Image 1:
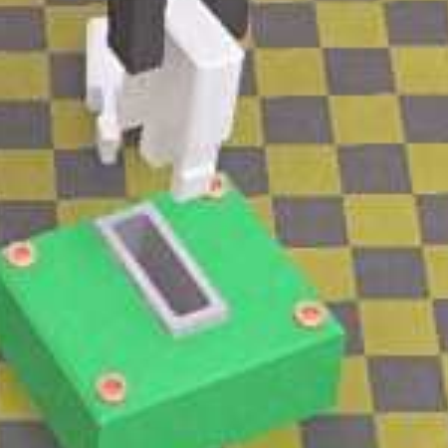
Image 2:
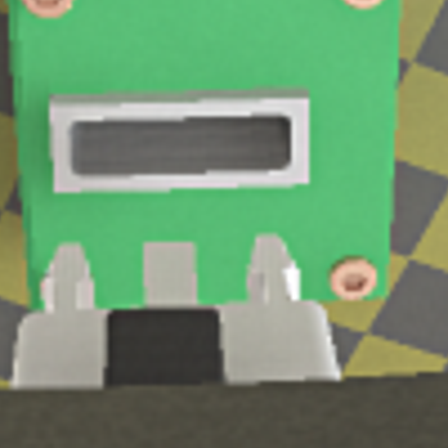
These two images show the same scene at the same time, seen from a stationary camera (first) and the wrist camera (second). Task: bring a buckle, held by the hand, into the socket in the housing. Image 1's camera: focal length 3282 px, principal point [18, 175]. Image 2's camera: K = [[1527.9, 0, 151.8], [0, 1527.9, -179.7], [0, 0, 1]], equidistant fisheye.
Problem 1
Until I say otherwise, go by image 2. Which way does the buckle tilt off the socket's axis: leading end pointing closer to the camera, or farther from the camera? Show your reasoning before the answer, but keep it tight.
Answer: If it were straight, the buckle would be seen about 33° from end-on
It's seen about 29° from end-on
Its tail end leans 33 - 29 = 4° closer to the camera, so its leading end points farther from the camera
Answer: Farther
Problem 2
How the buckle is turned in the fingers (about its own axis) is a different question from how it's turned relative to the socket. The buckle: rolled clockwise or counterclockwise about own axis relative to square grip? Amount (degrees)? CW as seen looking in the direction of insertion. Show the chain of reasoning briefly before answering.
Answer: Across its leading end, its midline runs from [59, 271] to [279, 261]
Square in the fingers, that would run from [59, 270] to [279, 263]
So it's rolled about 1° counterclockwise
Answer: 1 degree counterclockwise
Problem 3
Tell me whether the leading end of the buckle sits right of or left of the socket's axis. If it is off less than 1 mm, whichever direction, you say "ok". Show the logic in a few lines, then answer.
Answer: Leading end at [169, 267], socket at [180, 146]
Gap along the axis ≈ 29.7 mm
Pushed straight in, it lands at [164, 146]
Its miss has a component of 15.9 px left
Scale that way ≈ 7.48 px/mm
Offset = 15.9 / 7.48 = 2.1 mm
Answer: Left
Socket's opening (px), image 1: [160, 264]
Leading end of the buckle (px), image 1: [162, 156]
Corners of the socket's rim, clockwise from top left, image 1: [108, 224], [145, 211], [213, 305], [176, 319]
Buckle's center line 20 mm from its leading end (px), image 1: [172, 83]
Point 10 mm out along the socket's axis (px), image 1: [162, 231]
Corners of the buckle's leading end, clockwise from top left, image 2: [57, 244], [279, 234], [280, 288], [61, 298]
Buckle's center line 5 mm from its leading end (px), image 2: [170, 288]
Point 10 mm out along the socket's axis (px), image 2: [183, 183]
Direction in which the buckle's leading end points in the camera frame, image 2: [-0.01, -0.22, 0.98]
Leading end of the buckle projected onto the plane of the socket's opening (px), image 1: [156, 257]
